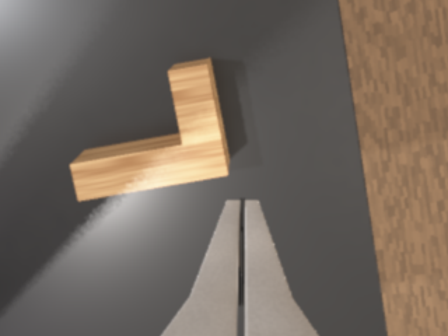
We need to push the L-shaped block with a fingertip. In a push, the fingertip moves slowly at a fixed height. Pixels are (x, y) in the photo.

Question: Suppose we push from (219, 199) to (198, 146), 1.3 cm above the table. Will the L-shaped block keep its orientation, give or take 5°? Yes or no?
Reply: No
